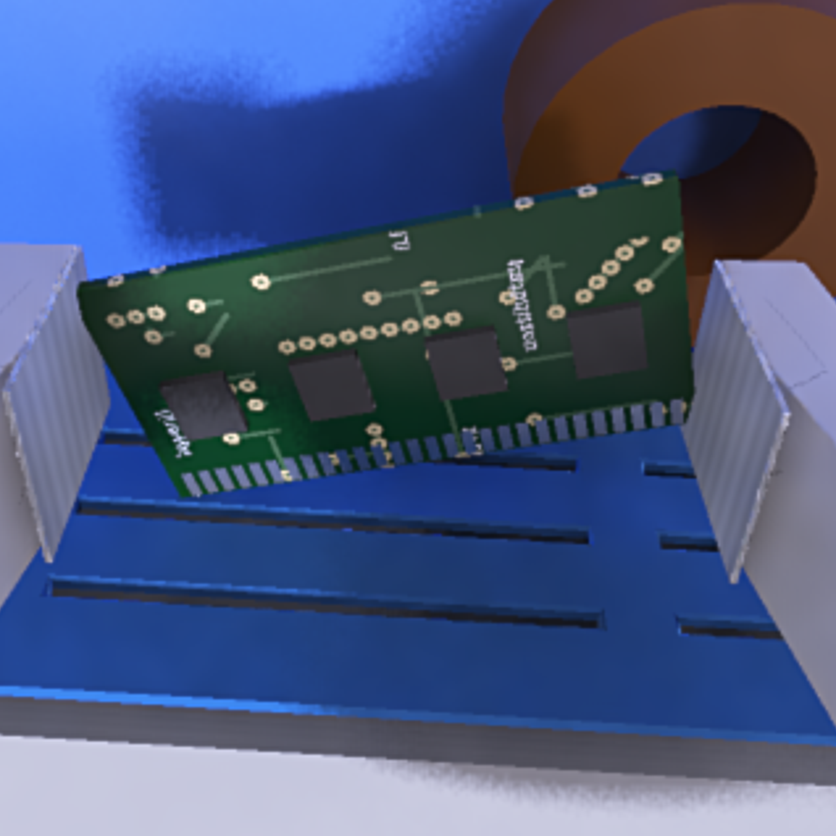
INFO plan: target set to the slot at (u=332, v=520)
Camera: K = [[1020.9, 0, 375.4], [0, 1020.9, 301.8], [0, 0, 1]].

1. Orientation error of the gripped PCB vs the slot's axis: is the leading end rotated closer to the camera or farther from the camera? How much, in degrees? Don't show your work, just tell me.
1° farther
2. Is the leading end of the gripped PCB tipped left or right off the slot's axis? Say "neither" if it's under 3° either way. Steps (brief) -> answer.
Leading end at [427, 457]
30 mm back along its center line: [359, 243]
If it were straight, that would be at [450, 233]
The difference has a component of 90.3 px left
At about 10.75 px/mm, that's 90.3 / 10.75 = 8.4 mm
Its rear end leans asin(8.4 / 30) = 16° that way, so its leading end points right
So: Right
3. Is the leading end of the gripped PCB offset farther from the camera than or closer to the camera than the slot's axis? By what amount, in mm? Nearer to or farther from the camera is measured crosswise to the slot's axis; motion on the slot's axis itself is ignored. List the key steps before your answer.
Leading end at [427, 457], slot at [332, 520]
Gap along the axis ≈ 8.2 mm
Pushed straight in, it lands at [422, 506]
Its miss has a component of 18.9 px farther from the camera
Scale that way ≈ 6.77 px/mm
Offset = 18.9 / 6.77 = 2.8 mm
So: 2.8 mm farther
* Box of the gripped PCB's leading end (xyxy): [188, 413, 688, 498]
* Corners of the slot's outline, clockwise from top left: [84, 498], [582, 528], [584, 541], [79, 511]
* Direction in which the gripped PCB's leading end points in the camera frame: [0.24, 0.76, 0.60]
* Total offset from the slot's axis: 10.7 mm
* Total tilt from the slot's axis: 16°
